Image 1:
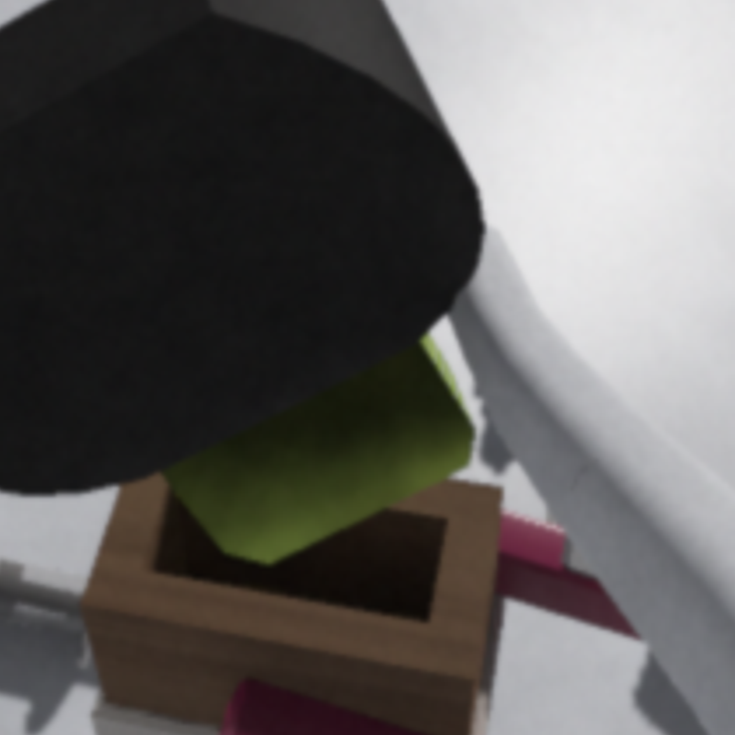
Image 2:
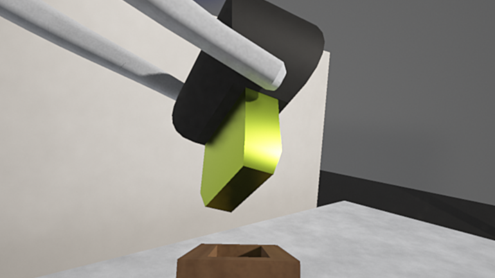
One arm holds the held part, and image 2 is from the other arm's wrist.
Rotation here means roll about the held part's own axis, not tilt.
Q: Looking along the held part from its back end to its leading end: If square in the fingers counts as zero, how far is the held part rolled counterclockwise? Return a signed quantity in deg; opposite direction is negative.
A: 9

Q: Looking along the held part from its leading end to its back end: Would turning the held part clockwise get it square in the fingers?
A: No

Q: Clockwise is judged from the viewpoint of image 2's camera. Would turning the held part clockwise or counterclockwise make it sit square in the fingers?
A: Counterclockwise

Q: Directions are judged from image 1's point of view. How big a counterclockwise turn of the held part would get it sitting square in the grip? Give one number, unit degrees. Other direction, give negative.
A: -9

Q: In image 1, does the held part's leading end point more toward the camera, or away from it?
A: Away
